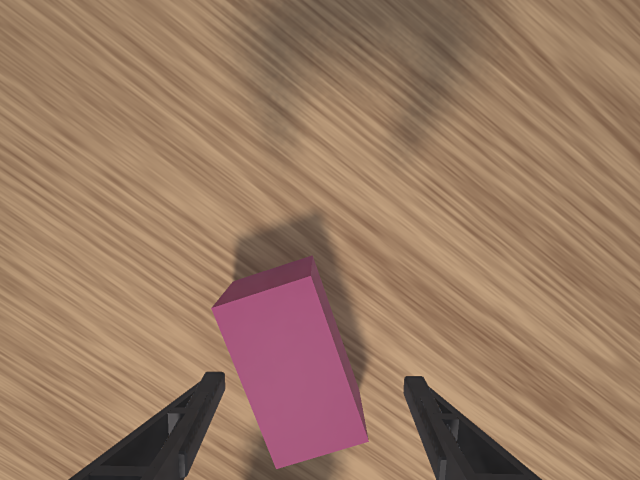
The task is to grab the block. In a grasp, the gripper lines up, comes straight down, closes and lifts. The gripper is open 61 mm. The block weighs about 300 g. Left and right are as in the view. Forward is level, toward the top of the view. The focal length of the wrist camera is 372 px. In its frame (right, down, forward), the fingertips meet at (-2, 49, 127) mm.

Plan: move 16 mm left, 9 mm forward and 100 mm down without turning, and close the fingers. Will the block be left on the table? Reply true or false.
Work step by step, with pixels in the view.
Open fingertips: (239, 276) and (340, 279)
Their height above the table: 33 mm
Way in: clear.
The fingers overlap it by 20 mm from their tips.
They meet a corner or a slope.
That's too steep for friction to hold.
Answer: true
